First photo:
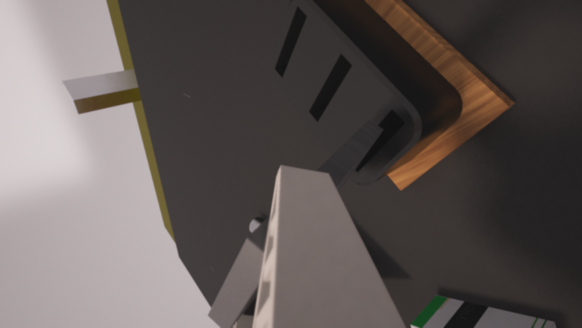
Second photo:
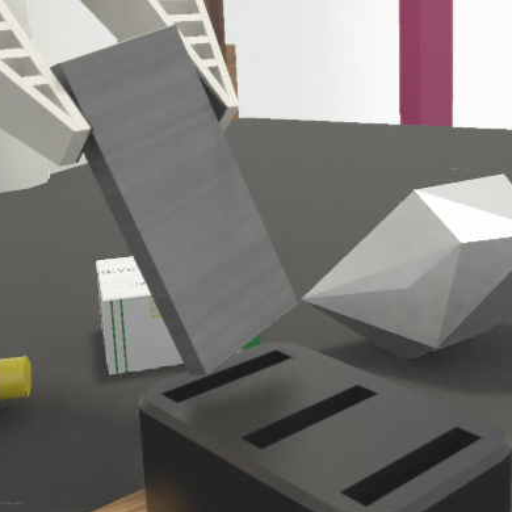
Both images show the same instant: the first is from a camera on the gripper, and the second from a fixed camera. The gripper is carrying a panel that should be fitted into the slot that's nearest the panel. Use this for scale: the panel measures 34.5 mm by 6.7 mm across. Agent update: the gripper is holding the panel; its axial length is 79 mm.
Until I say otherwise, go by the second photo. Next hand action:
Tilt the panel's back end 21° right and 5° towards the camera, pivoting on its tip. Roll it 8° clockwise, as seen from its back end. Move the panel 0.0047 m left and 0.0031 m towards the camera. Then push it straight in.

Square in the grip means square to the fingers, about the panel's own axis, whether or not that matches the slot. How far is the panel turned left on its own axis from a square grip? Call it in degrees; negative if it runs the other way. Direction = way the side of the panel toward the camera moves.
2

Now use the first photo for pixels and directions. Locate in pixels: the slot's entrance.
(373, 143)

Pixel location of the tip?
(353, 157)

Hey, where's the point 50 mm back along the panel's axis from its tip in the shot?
(297, 222)

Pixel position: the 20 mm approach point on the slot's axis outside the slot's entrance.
(340, 159)

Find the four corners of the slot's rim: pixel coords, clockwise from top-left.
(392, 108), (405, 123), (357, 172), (347, 160)

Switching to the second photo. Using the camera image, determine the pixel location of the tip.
(247, 338)

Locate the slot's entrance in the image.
(229, 374)

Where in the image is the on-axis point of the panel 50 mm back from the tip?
(164, 157)

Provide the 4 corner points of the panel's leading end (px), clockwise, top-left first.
(189, 376), (281, 306), (298, 304), (207, 375)

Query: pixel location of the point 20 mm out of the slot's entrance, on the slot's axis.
(225, 299)

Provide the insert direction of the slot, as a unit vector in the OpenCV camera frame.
[0.01, 0.98, 0.22]

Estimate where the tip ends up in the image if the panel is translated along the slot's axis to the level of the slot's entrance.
(248, 367)

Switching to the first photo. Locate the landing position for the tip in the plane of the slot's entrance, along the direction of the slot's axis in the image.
(365, 151)

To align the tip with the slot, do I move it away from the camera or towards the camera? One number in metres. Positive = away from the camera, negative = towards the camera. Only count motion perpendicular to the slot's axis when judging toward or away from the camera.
-0.0054

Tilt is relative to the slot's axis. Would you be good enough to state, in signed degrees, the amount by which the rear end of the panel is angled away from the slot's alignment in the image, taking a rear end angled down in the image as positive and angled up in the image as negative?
+11°

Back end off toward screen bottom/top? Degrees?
Toward screen bottom, 11°

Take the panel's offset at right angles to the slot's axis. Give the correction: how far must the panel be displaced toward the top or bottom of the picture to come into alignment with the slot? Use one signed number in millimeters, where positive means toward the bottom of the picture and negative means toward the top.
-1.4 mm

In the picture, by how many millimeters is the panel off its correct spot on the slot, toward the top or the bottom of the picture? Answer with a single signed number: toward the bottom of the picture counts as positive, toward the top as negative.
+1.4 mm
